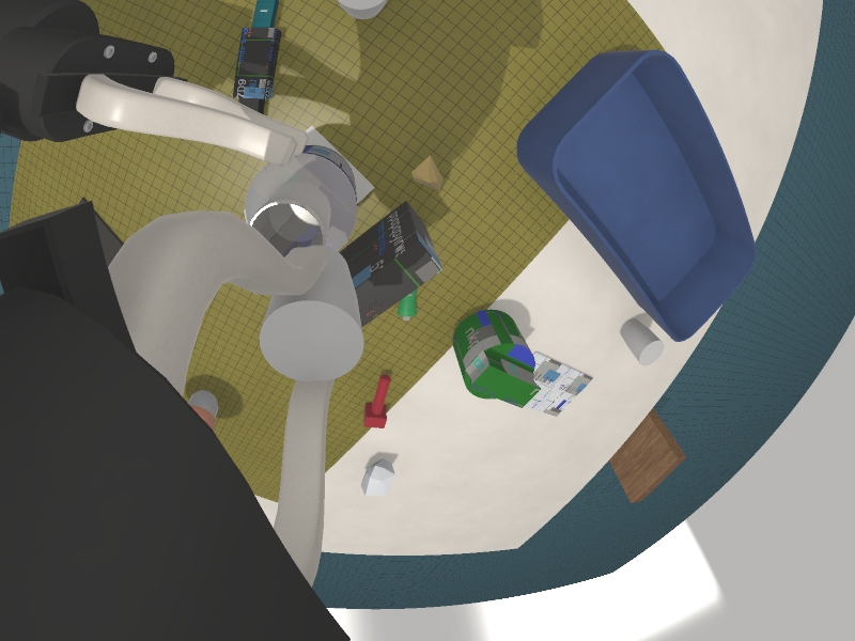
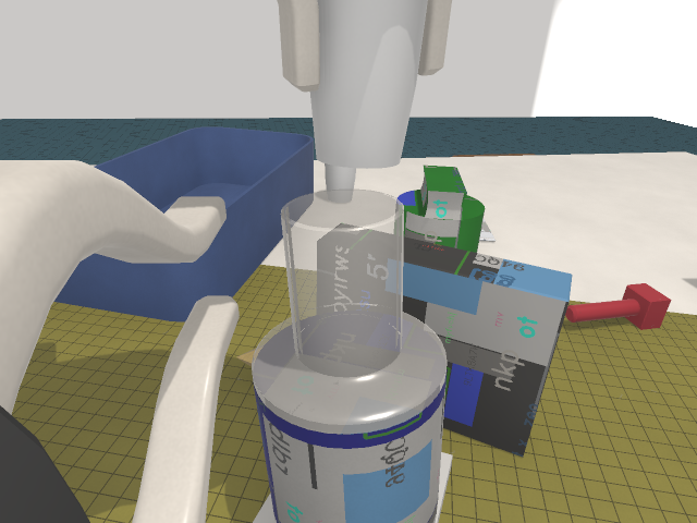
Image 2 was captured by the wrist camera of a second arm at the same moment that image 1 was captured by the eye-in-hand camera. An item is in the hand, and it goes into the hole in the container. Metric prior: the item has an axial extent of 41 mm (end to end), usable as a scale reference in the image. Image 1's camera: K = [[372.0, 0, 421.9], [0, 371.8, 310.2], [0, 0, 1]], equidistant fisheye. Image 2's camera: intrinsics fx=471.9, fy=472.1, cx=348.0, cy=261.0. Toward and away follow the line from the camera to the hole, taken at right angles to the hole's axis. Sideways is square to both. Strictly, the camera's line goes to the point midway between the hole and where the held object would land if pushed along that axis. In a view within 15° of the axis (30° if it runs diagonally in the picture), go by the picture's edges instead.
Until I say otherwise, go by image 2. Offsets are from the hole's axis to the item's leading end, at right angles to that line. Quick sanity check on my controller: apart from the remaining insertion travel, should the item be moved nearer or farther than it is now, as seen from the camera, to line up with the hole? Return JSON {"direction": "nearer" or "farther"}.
{"direction": "nearer"}

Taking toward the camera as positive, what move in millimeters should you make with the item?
16.1 mm

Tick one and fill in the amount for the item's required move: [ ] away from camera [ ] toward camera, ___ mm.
Toward camera, 16.1 mm

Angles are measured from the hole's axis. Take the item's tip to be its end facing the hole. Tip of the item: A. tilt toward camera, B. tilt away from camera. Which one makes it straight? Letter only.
B

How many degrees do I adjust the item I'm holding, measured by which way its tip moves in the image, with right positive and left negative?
4.8°

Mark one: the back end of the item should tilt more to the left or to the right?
left

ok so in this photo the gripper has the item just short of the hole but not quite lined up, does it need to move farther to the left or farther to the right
farther to the left
